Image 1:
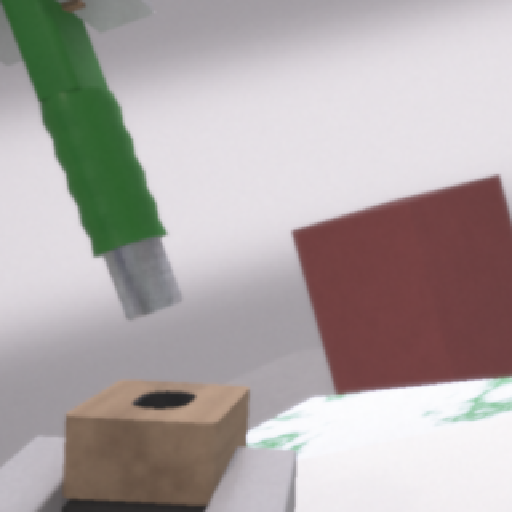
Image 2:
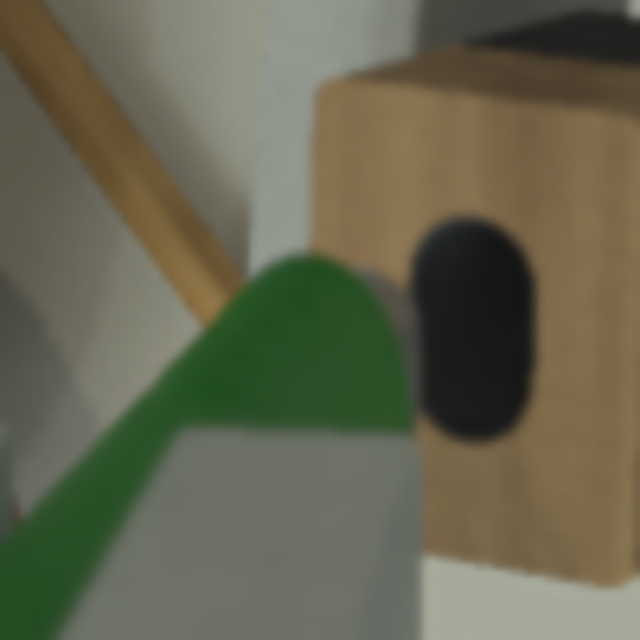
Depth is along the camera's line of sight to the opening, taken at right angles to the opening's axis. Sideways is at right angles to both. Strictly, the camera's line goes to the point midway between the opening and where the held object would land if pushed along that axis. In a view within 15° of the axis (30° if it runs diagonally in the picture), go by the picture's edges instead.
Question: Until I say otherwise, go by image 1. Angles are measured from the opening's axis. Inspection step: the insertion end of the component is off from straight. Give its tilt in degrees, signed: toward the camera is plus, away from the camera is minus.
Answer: 6.8°

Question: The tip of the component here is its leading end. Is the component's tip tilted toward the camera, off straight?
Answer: Yes.

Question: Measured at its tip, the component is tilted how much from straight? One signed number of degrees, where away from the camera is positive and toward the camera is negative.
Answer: -6.8°

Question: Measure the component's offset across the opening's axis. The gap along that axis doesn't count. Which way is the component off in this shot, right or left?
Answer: It's off to the left.

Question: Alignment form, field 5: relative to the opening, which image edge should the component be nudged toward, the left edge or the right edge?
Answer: Right edge

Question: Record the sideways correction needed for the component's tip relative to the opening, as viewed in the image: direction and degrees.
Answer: Left, 22.0°

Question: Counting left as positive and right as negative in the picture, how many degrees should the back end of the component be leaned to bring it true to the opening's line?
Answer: -22.0°

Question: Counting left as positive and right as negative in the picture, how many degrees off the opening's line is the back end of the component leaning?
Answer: 22.0°
